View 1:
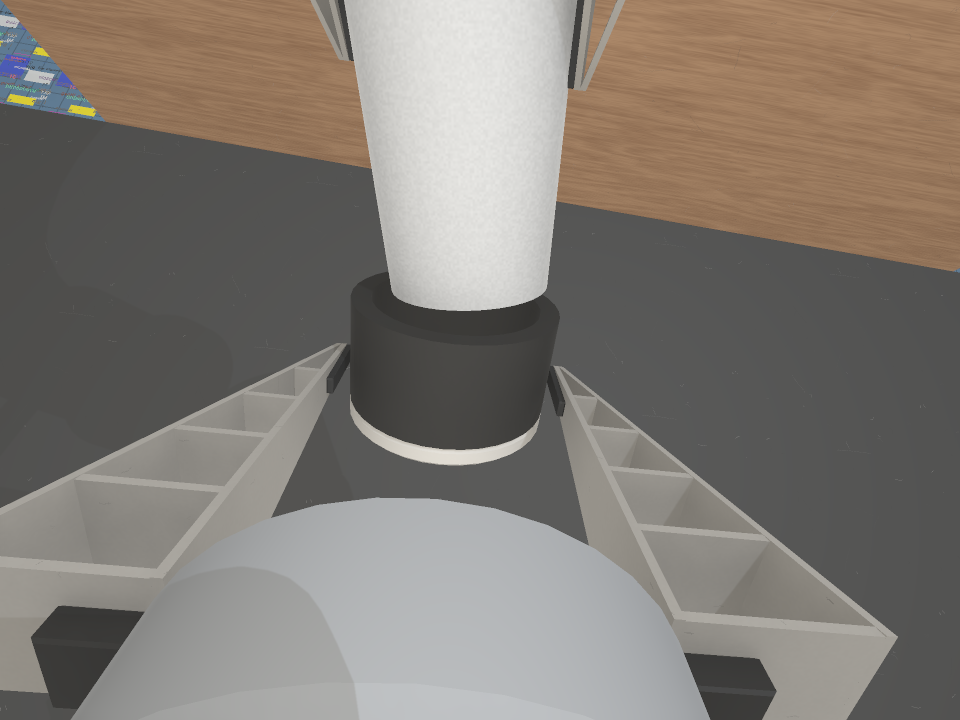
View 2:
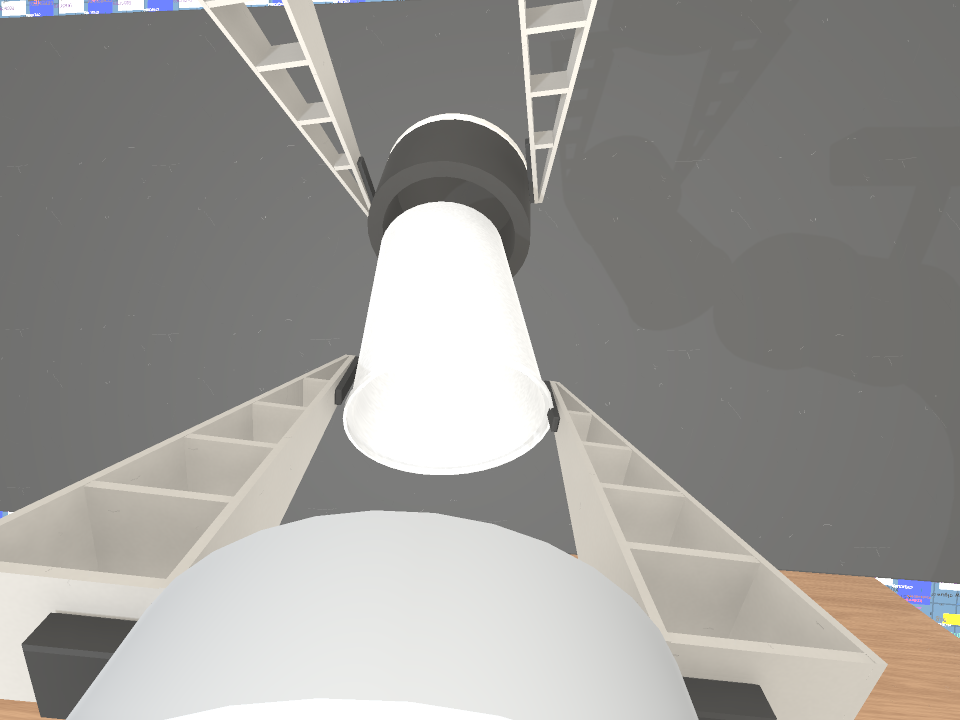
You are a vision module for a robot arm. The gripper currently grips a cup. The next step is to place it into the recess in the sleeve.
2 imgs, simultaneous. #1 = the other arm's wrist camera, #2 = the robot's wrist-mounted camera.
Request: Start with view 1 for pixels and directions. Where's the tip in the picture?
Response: [469, 284]

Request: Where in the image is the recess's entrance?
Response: [457, 300]

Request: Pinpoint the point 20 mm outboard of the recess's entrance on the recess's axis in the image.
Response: [463, 241]

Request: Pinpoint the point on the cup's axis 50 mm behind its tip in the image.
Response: [465, 125]

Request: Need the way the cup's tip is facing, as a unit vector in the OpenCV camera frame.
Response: [0.02, 0.91, 0.42]

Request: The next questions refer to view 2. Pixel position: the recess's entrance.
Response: [448, 238]

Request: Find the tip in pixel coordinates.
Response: [442, 255]

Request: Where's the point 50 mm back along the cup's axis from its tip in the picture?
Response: [446, 339]

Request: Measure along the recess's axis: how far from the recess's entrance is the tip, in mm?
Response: 3.8 mm

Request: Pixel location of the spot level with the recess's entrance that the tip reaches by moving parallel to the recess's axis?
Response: [443, 250]

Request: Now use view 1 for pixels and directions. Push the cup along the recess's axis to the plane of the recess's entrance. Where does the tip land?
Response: [468, 295]

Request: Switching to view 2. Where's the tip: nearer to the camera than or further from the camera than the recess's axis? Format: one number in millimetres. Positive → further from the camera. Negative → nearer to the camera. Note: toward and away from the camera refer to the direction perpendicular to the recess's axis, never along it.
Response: 6.9

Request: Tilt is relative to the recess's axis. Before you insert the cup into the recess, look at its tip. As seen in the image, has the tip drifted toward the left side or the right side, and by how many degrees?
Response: The left side, 8.0 degrees
